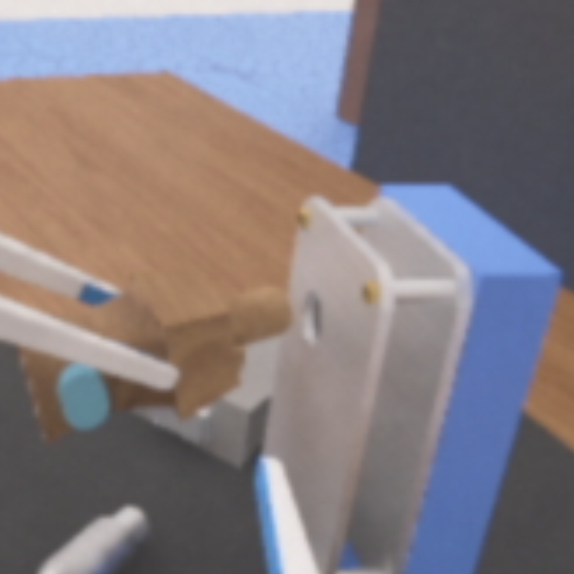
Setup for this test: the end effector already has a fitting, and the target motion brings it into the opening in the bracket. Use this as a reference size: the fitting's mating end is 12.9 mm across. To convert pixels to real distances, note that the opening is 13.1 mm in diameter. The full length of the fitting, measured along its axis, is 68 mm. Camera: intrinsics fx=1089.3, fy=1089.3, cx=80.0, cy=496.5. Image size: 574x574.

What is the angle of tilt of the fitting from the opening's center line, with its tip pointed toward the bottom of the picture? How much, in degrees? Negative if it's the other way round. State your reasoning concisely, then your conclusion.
Tip at [285, 307]
50 mm back along its center line: [98, 362]
If it were straight, that would be at [91, 311]
The difference has a component of 51.1 px toward the bottom of the picture
At about 4.02 px/mm, that's 51.1 / 4.02 = 12.7 mm
Its back end leans asin(12.7 / 50) = 15° that way, so its tip points toward the top of the picture
=> -15
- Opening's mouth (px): [311, 318]
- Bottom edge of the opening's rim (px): [311, 344]
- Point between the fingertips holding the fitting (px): [163, 347]
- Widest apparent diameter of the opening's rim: 53 px
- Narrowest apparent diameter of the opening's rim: 18 px
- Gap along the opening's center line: 5.1 mm
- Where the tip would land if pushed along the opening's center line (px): [305, 307]
